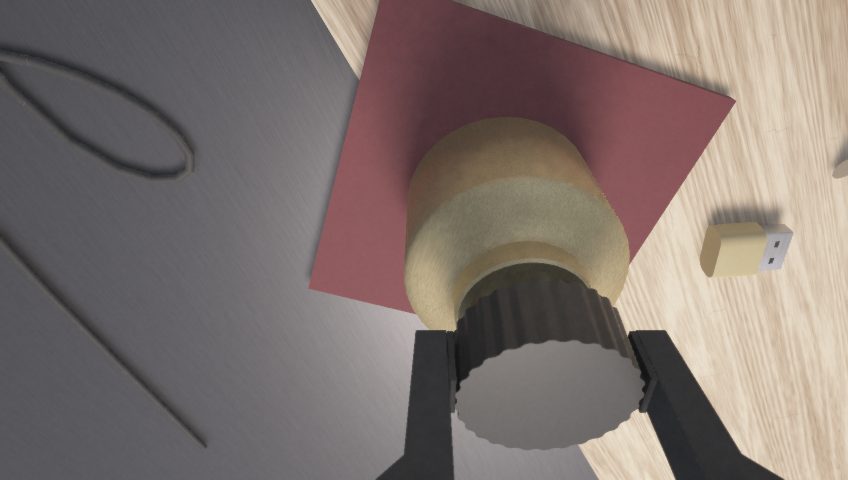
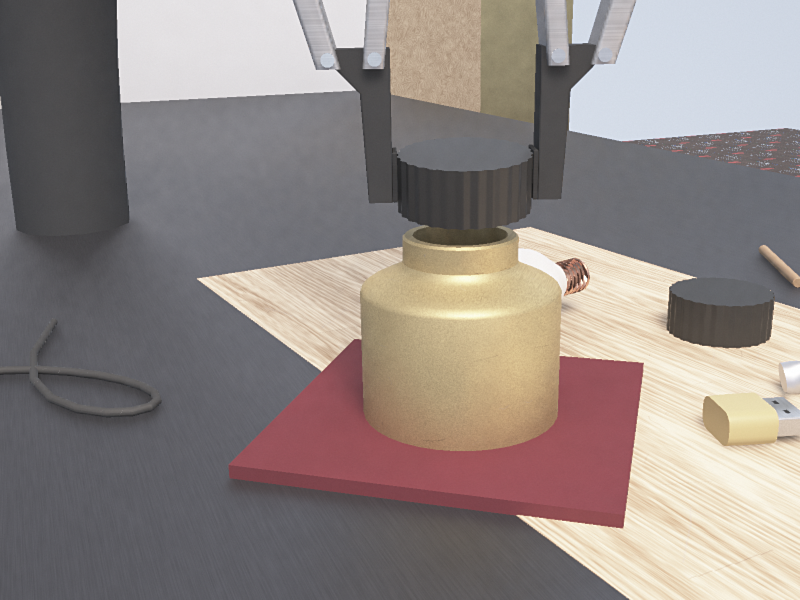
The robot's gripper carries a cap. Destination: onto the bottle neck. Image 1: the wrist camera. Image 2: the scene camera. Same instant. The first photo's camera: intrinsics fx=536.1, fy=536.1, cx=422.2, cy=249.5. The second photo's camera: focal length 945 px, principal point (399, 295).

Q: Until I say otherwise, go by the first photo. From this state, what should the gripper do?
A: Tilt the cap's rear end 2° right and 6° towards the camera, pivoting on its leading end. Move the cap 1.3 mm left. Then guide it straight on.
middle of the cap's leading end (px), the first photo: (535, 340)
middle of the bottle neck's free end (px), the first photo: (525, 317)
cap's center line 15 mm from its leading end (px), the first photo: (544, 386)
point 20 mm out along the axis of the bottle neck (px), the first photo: (537, 369)
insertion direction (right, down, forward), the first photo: [0.00, -0.56, 0.83]
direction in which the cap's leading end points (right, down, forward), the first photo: [0.01, -0.64, 0.76]
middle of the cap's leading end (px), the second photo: (464, 208)
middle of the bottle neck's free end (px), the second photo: (460, 234)
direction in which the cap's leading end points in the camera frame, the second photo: [0.02, 0.92, 0.39]
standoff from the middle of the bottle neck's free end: 9.2 mm
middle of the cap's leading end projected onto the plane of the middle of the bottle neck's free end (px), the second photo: (464, 234)
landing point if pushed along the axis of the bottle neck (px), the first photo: (530, 317)
